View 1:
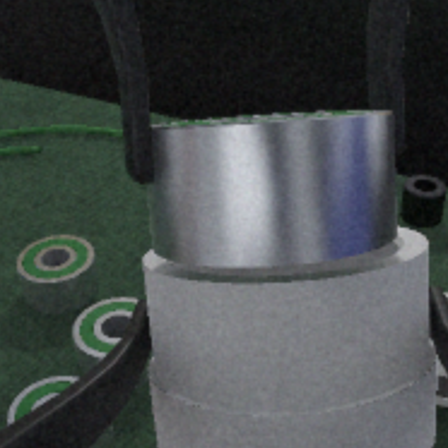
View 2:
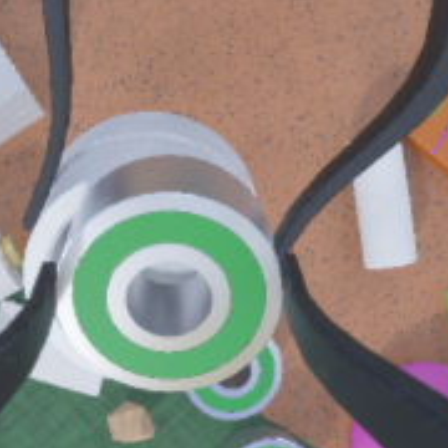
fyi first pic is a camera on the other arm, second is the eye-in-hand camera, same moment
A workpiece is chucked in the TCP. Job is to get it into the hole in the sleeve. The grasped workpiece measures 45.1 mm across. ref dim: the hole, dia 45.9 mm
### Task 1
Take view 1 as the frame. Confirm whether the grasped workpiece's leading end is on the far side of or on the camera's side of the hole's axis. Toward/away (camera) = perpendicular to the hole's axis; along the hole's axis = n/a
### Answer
camera's side
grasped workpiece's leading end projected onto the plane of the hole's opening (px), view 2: (170, 242)
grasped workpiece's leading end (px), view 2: (169, 250)
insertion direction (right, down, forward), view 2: [0.02, -0.36, 0.93]
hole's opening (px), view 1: (285, 246)
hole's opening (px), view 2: (144, 284)
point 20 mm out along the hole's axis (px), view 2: (140, 329)
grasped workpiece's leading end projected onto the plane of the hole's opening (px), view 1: (276, 260)
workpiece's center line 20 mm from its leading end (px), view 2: (168, 294)
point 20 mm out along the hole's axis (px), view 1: (279, 147)
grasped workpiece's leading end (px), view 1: (275, 237)

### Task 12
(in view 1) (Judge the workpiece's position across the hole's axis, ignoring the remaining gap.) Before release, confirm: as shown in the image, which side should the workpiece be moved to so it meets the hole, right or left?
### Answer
Right

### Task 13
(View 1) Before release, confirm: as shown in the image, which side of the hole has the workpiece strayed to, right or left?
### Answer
Left
